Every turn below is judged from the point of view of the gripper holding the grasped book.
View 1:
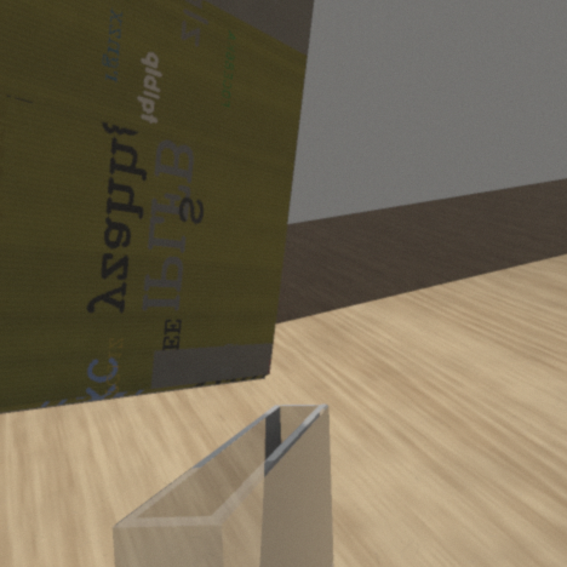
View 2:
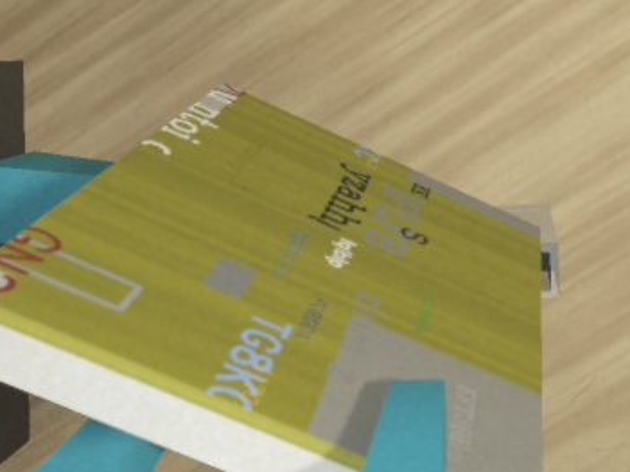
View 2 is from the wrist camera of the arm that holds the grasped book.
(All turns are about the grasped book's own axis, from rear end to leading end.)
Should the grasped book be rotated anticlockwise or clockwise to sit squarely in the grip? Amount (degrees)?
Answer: Anticlockwise, 28°
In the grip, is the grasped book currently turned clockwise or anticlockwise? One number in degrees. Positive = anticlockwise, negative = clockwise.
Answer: -28
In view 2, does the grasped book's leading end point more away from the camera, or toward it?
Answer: Away
